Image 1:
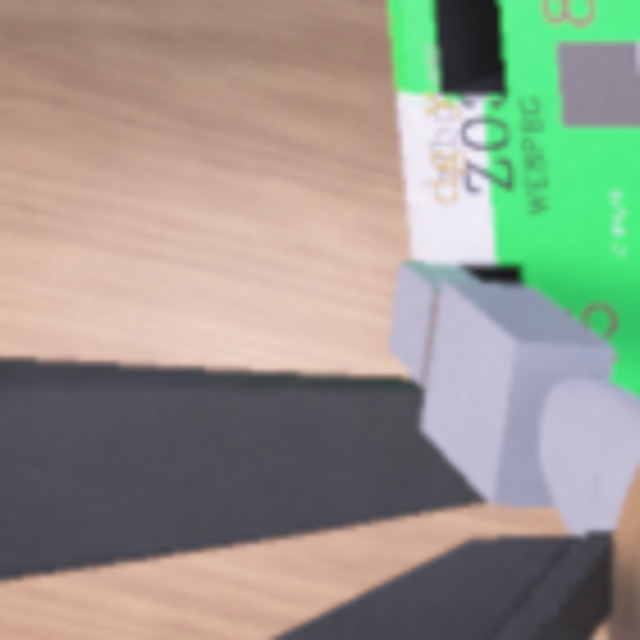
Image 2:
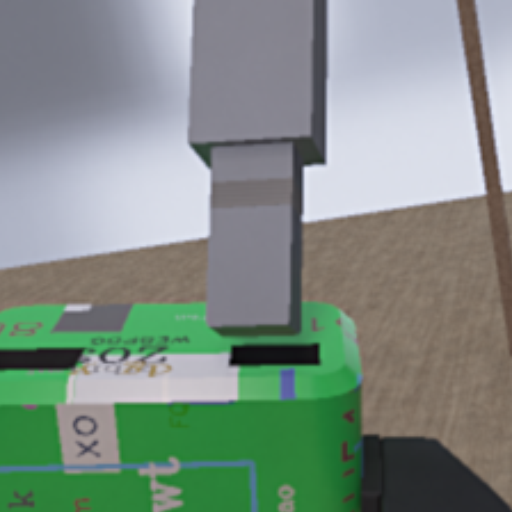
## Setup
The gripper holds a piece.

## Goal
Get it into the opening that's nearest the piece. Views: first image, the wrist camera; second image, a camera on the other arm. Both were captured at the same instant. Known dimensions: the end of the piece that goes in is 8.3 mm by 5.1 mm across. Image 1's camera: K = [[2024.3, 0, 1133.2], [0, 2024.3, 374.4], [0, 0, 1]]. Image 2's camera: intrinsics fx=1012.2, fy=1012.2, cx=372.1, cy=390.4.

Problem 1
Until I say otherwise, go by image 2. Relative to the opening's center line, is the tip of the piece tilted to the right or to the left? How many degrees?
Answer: Left, 3°

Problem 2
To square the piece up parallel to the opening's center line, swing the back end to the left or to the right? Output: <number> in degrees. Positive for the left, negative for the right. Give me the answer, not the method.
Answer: 3

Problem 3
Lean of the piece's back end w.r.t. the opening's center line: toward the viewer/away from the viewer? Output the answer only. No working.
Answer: Away

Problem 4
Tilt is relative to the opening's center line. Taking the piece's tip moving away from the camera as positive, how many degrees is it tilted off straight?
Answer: -33°

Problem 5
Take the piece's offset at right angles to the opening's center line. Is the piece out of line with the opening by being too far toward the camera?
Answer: Yes

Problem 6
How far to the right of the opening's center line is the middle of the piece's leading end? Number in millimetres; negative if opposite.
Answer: -2.0

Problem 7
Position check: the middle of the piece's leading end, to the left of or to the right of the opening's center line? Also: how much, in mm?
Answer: Left, 2.0 mm

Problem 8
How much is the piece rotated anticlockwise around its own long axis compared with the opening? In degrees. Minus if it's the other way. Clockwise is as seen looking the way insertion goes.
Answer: -13

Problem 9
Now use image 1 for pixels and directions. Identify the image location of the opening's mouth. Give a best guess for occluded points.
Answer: (493, 314)

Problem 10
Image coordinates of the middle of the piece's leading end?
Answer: (421, 306)

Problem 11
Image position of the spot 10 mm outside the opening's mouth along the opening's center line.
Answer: (456, 341)

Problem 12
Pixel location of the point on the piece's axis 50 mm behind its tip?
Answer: (601, 469)

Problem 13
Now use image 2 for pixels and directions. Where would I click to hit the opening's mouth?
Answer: (275, 354)

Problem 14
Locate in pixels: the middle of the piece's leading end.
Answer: (254, 331)

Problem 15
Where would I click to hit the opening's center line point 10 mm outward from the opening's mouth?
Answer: (272, 262)

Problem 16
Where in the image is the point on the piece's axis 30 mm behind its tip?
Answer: (261, 49)

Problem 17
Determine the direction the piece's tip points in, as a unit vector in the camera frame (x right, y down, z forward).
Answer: [0.00, 0.99, -0.17]

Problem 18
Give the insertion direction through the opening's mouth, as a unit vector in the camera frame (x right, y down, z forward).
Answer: [-0.01, 0.92, 0.40]

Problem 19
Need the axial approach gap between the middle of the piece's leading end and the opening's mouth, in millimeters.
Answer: 4.5 mm

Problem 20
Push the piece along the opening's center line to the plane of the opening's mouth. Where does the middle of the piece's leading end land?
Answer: (255, 373)

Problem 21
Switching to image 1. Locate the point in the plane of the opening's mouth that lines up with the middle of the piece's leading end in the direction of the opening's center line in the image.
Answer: (439, 294)

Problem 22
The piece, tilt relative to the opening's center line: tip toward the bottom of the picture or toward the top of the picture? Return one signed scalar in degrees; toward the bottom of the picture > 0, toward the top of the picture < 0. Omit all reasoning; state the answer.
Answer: -2

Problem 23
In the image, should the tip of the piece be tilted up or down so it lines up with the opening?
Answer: down
